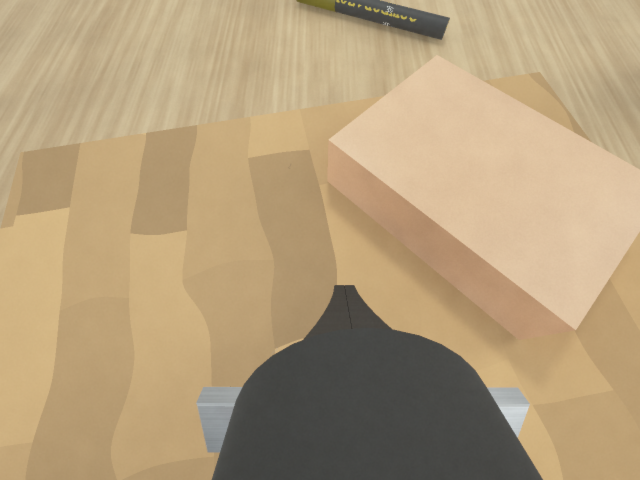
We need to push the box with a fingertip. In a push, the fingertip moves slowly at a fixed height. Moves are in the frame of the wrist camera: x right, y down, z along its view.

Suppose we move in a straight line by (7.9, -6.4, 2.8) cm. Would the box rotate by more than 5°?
No.

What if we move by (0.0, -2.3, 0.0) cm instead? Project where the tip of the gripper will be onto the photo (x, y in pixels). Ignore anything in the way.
(343, 244)

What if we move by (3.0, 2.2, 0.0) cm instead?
(408, 339)

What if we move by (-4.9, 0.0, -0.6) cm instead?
(237, 295)

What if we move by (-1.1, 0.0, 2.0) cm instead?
(321, 287)

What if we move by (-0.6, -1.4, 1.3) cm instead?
(330, 261)

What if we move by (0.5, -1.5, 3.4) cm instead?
(347, 258)
